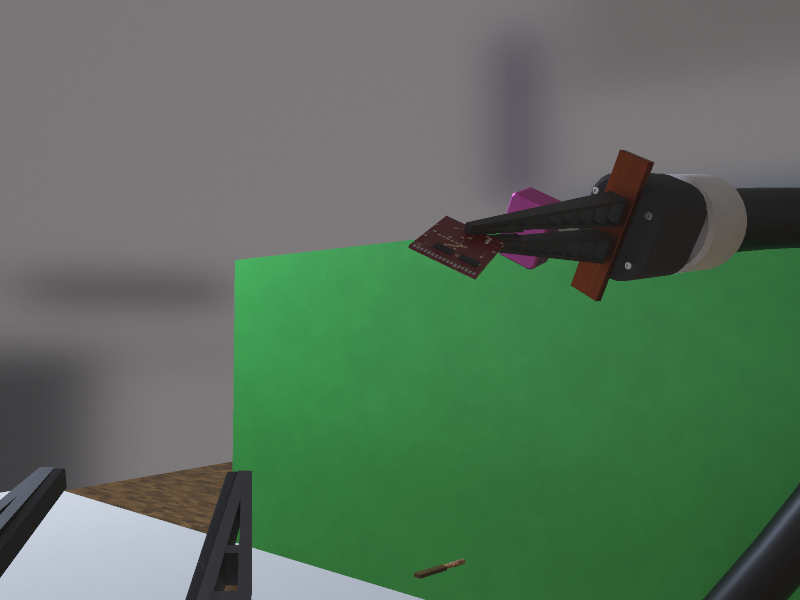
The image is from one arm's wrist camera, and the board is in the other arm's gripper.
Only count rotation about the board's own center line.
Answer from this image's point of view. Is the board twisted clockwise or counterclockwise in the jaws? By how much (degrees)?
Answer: 6 deg clockwise
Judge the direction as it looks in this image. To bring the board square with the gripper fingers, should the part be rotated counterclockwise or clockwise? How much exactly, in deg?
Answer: 6 deg counterclockwise
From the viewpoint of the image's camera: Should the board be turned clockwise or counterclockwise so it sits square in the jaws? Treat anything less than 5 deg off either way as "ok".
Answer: counterclockwise
